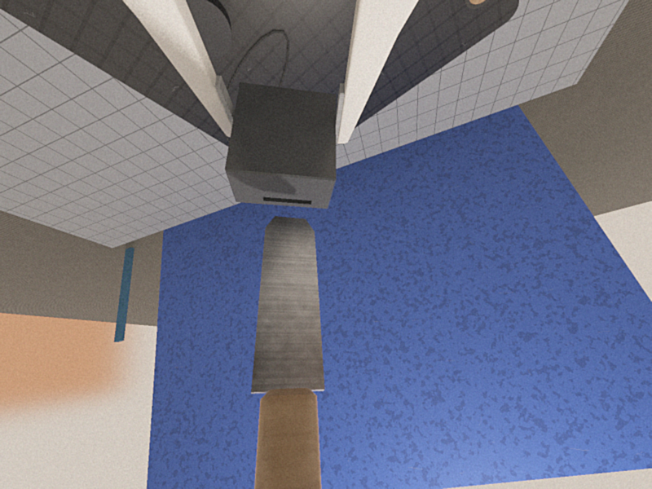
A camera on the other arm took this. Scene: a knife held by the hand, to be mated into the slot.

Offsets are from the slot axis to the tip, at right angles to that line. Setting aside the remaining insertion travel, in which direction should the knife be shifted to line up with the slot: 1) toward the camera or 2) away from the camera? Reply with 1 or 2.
2
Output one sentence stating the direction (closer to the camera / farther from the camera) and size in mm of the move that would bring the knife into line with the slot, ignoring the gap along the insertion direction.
Move it 4.0 mm farther from the camera.
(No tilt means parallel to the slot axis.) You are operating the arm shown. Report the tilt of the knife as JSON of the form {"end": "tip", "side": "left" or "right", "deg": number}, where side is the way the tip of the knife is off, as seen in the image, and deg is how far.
{"end": "tip", "side": "left", "deg": 2}
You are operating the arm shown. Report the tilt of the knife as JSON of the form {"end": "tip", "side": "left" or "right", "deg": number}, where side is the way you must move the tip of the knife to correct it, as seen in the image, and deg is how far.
{"end": "tip", "side": "right", "deg": 2}
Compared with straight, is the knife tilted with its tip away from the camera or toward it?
It's tilted with its tip away from the camera.
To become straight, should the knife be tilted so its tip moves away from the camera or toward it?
It should be tilted so its tip moves toward the camera.
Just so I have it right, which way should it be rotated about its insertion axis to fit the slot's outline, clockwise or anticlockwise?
Anticlockwise
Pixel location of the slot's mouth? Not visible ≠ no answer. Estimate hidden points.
(287,200)
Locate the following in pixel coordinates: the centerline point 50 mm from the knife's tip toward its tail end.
(289,321)
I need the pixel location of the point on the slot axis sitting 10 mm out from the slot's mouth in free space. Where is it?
(286,219)
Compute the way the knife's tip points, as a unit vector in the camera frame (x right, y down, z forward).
[-0.07, -0.78, 0.62]
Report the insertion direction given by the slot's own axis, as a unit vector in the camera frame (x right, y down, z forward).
[0.01, -0.93, 0.36]
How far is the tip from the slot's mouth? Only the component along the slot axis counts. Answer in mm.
11.4 mm
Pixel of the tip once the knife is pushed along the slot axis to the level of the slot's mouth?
(291,196)
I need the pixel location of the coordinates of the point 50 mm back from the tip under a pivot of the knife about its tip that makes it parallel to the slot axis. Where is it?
(283,331)
